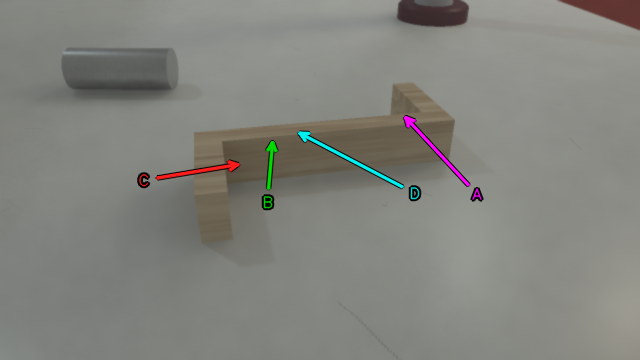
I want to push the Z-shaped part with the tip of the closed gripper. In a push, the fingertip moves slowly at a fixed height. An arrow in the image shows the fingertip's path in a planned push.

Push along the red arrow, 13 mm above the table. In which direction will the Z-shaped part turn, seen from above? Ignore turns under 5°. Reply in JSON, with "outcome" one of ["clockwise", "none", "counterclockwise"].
{"outcome": "none"}

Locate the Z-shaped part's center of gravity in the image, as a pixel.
(328, 146)
